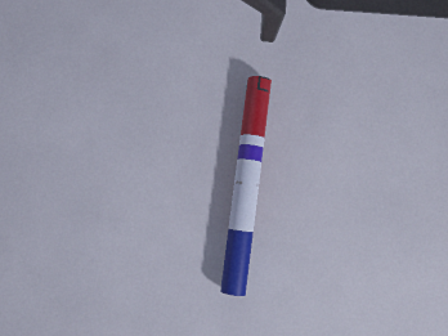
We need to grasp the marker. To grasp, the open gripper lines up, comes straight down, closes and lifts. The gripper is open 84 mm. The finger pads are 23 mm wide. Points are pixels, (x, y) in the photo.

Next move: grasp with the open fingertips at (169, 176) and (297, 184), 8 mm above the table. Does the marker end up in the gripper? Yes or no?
Yes
